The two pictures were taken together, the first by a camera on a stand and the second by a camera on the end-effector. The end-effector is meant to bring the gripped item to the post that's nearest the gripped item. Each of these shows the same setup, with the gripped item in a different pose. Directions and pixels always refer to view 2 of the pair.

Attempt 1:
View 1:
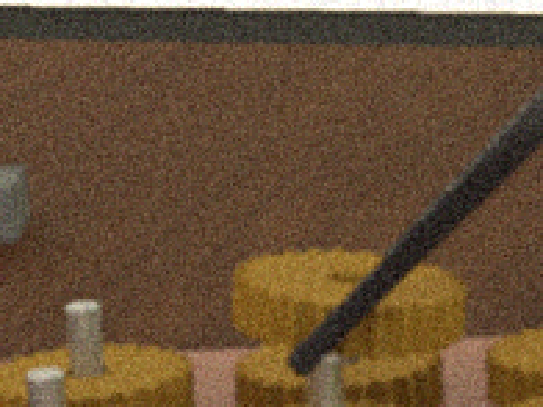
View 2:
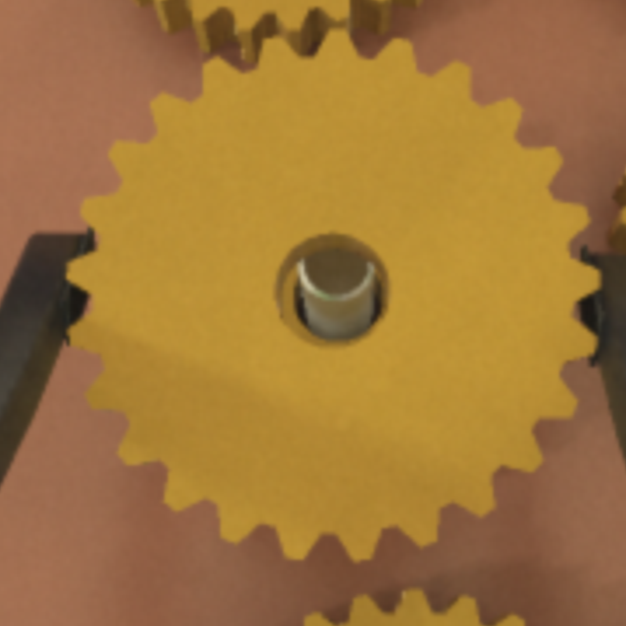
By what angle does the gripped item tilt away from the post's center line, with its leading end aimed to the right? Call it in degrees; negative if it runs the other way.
0
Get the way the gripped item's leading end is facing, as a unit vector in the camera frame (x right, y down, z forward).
[-0.01, 0.05, 1.00]

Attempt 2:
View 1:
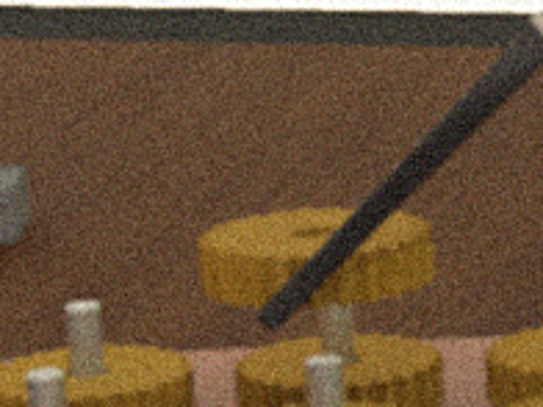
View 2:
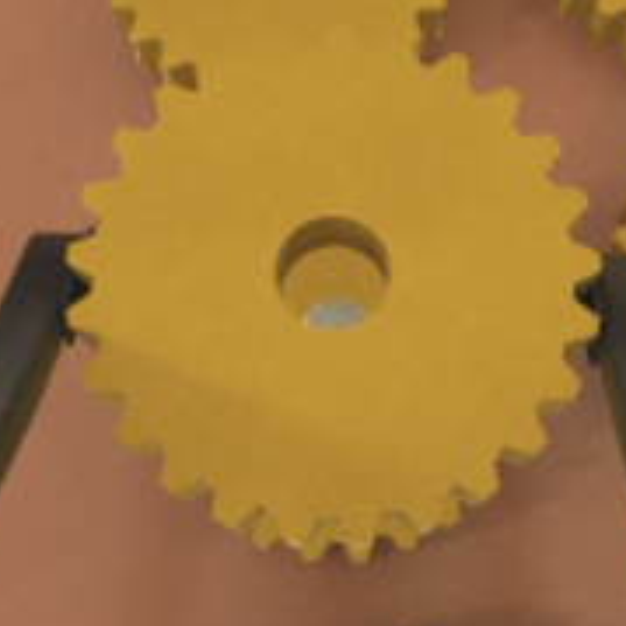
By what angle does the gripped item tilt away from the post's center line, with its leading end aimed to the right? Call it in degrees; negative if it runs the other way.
0
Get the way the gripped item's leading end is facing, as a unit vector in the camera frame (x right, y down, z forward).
[-0.01, 0.18, 0.98]
